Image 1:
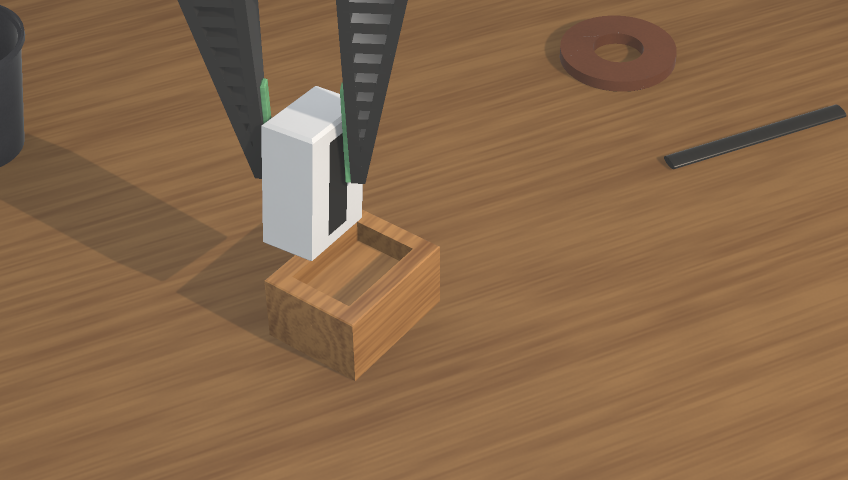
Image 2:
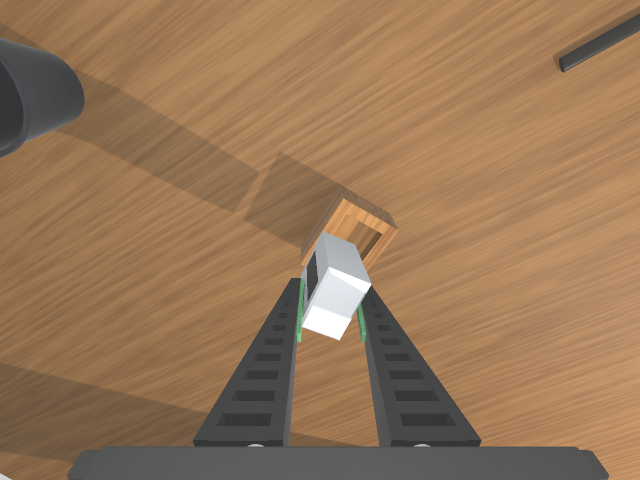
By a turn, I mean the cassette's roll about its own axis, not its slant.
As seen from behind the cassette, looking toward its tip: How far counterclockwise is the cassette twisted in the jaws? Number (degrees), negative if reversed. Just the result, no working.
-24.9
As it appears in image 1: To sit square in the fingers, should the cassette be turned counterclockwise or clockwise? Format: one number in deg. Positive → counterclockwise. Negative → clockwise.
24.9
